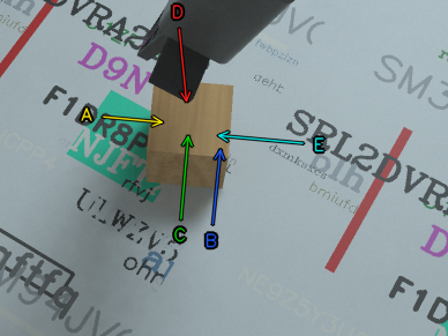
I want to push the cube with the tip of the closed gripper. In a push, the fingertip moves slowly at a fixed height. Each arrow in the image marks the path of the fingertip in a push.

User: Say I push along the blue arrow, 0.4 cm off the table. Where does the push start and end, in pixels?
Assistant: From (212, 224) to (220, 150)

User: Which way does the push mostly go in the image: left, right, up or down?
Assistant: up

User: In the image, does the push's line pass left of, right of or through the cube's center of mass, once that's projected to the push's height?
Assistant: Right of it

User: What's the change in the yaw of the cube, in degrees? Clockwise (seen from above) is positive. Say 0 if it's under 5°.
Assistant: -40
